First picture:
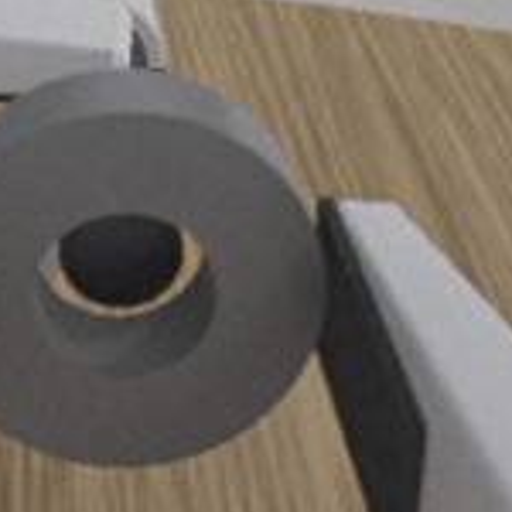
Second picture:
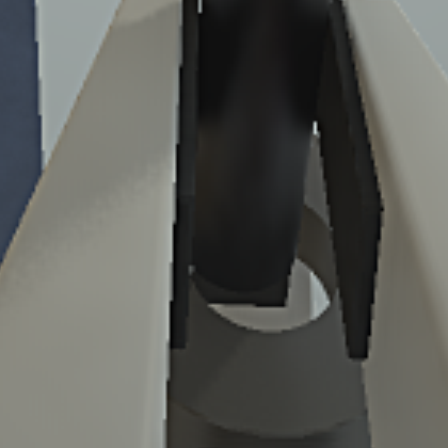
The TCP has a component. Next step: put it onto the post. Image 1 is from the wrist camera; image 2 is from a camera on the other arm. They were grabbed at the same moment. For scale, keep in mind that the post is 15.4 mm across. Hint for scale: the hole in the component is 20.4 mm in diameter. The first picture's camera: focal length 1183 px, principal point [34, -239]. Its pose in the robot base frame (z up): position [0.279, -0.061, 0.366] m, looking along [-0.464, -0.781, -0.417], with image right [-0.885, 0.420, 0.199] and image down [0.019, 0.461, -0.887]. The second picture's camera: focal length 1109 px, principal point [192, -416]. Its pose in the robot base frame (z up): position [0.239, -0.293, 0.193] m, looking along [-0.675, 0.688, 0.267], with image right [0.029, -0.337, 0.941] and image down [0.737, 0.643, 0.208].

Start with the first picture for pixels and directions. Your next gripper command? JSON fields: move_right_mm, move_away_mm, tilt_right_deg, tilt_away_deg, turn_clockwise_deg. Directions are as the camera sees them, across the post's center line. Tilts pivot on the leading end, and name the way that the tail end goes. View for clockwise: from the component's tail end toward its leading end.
{"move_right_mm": 0.1, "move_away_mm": 3.4, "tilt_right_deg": -1, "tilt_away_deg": 0, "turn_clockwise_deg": 0}
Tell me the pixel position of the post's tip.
[121, 253]
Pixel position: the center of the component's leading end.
[118, 239]
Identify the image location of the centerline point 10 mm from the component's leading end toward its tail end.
[125, 293]
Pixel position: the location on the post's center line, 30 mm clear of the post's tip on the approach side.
[141, 444]
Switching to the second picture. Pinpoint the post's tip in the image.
[239, 237]
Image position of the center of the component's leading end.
[263, 255]
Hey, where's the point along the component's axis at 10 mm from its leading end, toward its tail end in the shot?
[256, 309]
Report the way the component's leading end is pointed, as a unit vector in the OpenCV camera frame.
[0.06, -0.94, -0.34]
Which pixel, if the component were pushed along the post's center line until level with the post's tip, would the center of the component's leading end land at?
[264, 242]
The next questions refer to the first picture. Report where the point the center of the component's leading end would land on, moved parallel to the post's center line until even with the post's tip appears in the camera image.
[117, 228]
